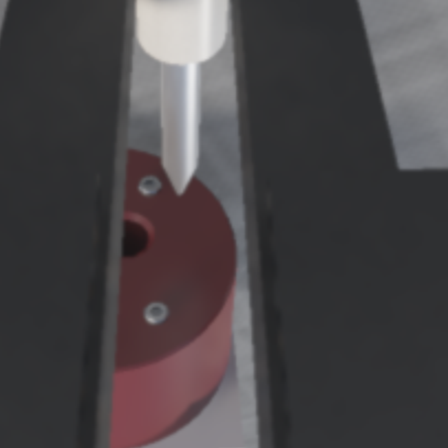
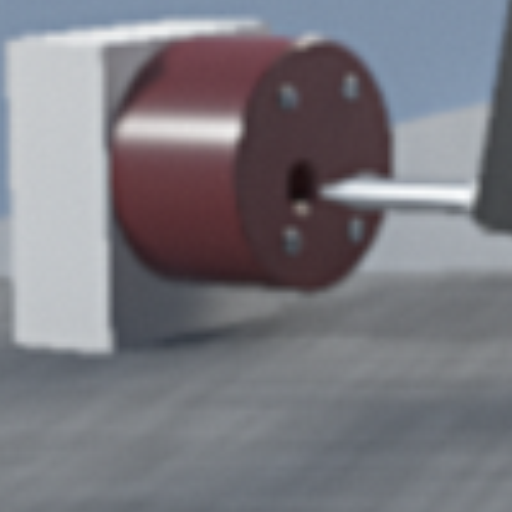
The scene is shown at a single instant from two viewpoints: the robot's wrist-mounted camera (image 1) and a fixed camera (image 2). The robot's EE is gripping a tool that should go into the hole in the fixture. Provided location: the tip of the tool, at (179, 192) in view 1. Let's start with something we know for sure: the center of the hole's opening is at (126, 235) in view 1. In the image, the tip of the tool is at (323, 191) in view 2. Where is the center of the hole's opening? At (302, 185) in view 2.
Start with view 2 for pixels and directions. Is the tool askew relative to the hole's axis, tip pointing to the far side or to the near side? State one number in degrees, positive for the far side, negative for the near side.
0

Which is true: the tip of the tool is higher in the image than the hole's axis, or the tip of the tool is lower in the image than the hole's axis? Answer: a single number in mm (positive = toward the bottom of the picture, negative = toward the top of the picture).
1

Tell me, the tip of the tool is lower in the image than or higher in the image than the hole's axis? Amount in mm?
lower, 1 mm

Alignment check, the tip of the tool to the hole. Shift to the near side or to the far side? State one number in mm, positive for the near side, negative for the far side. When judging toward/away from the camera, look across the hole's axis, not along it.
-9

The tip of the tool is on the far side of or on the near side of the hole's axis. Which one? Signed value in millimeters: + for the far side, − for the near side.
-9

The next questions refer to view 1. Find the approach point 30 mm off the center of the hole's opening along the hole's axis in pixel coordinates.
(121, 128)

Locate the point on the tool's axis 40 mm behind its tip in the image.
(181, 28)

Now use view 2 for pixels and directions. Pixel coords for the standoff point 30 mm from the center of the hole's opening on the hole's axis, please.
(426, 190)

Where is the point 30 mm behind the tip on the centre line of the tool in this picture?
(451, 197)

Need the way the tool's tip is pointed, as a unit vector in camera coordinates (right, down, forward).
[-0.82, 0.07, 0.57]

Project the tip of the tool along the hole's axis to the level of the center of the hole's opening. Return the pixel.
(271, 189)

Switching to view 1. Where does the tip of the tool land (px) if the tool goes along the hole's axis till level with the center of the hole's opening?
(178, 234)

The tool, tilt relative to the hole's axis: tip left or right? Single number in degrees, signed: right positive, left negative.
0
